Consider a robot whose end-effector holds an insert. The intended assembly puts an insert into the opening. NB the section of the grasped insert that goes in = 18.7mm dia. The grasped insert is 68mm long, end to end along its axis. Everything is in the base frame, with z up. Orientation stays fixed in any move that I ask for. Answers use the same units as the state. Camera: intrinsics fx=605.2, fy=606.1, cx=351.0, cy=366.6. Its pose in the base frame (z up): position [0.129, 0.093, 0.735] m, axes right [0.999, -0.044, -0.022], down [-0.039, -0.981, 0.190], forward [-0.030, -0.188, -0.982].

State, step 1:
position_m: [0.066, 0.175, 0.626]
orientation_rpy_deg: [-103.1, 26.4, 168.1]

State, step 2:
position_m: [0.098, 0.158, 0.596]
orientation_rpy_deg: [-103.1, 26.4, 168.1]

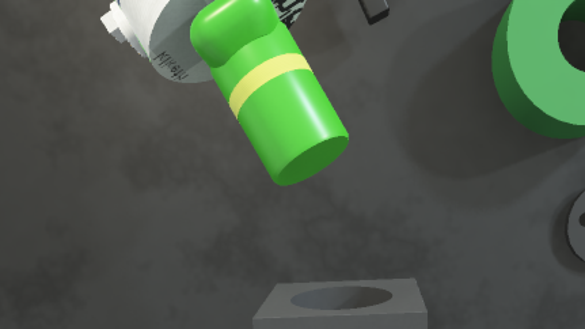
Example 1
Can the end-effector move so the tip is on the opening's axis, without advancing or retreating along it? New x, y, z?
[0.103, 0.156, 0.610]
